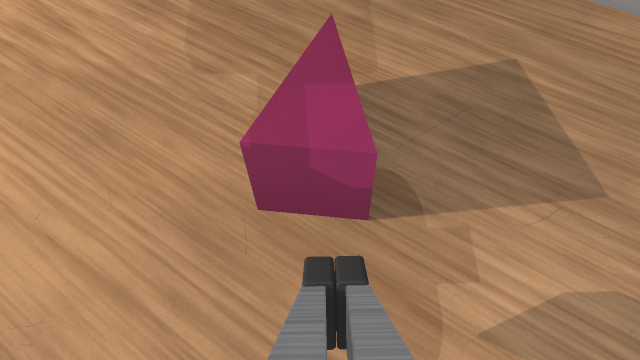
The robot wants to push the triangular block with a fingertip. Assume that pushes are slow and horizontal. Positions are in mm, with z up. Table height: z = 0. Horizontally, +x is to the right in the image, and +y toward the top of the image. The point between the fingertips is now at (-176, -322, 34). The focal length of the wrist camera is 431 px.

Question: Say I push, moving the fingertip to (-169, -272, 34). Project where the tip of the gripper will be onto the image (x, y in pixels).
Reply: (349, 151)

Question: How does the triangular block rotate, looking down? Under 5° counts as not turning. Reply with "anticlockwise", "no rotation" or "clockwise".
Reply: anticlockwise
